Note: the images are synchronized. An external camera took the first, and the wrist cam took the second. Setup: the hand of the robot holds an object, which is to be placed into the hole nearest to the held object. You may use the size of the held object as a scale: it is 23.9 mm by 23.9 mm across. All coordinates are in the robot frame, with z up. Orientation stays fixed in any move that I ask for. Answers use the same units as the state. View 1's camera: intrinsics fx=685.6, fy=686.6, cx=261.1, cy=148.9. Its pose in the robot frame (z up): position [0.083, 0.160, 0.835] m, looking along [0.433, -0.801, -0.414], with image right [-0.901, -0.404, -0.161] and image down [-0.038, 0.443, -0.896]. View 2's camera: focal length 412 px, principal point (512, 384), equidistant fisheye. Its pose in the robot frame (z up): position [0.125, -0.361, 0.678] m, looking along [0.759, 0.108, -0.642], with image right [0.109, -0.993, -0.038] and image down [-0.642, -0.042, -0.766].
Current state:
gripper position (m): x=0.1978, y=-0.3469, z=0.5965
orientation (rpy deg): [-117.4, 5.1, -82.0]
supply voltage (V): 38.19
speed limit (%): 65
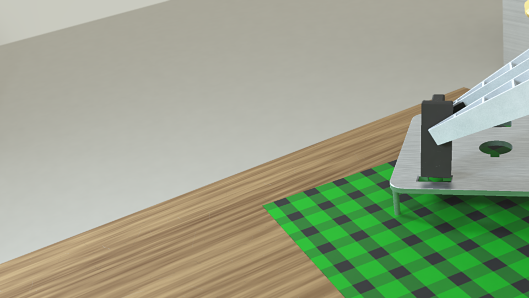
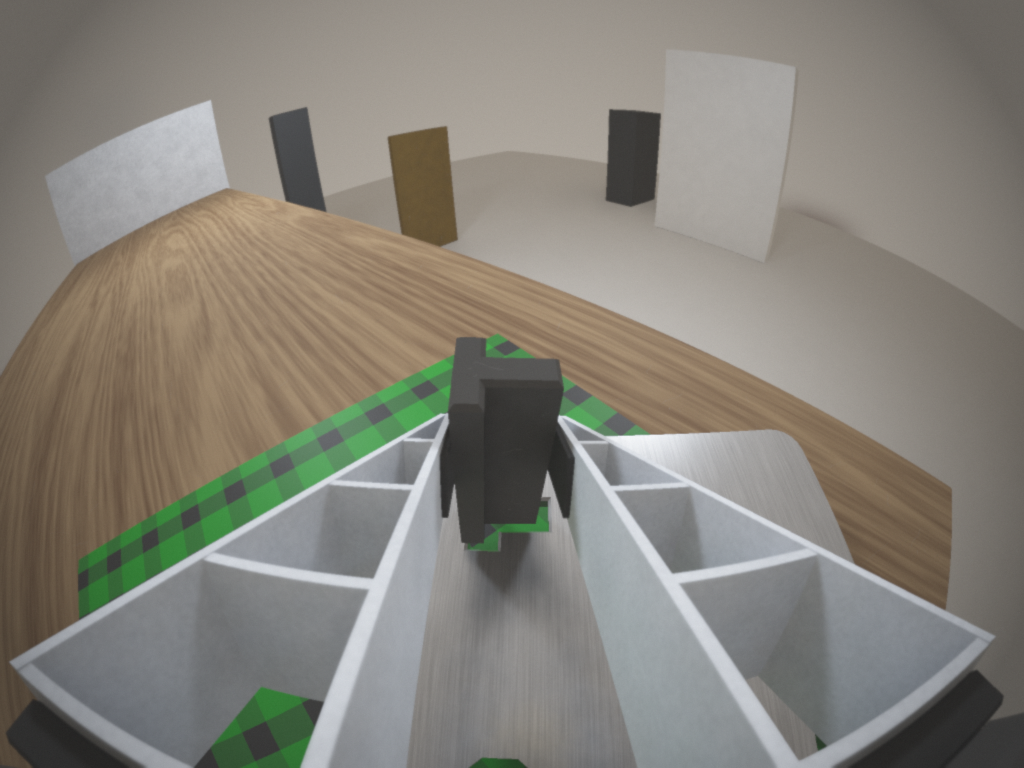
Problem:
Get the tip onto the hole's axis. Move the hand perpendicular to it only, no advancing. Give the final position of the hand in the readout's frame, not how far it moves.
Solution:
x=0.1993, y=-0.3501, z=0.5965
